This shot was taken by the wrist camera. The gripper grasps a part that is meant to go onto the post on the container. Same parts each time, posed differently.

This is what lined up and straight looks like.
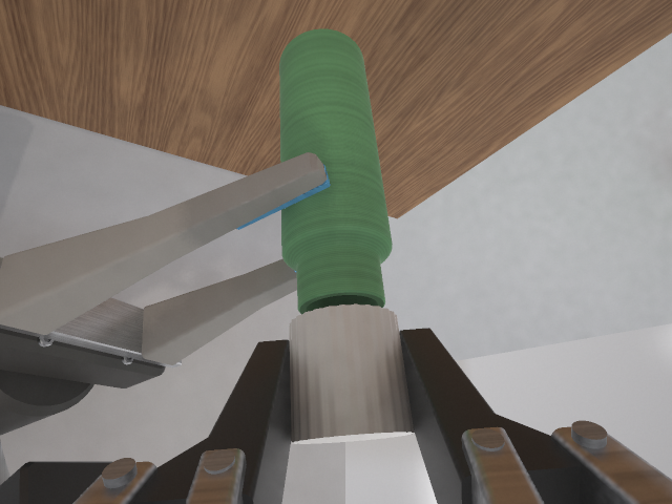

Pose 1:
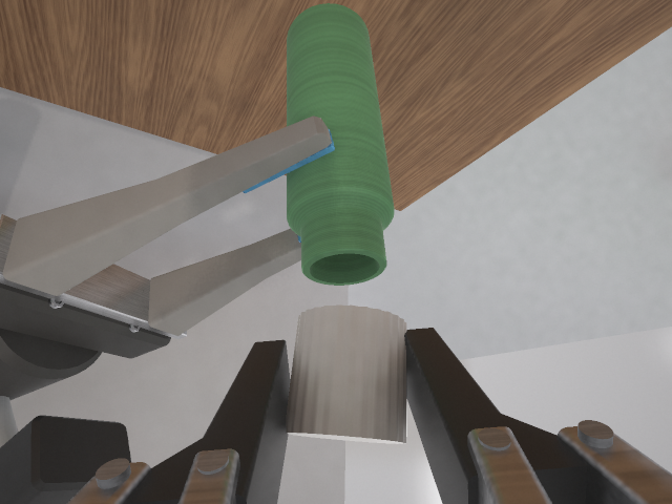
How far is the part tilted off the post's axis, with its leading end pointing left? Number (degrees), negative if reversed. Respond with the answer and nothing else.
-8
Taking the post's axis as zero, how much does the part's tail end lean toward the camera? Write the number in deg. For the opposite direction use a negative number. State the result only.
-1
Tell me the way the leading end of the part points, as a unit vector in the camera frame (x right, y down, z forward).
[0.08, -0.89, 0.44]
